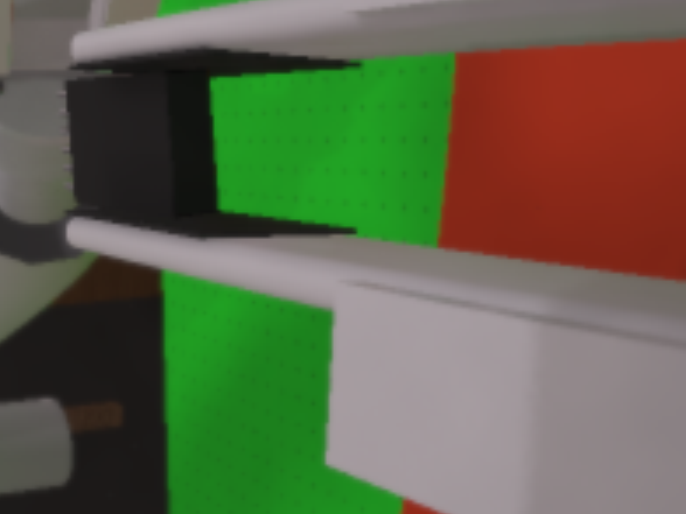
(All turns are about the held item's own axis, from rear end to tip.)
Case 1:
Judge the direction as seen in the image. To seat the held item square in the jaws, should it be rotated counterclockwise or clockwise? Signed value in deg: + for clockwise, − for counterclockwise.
+7
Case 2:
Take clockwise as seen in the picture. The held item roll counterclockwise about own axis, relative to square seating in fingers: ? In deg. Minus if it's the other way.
+7
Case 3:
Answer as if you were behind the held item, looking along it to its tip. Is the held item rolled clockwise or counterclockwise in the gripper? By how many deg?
Counterclockwise, 7°
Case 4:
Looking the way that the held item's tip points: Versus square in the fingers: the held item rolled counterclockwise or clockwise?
Counterclockwise
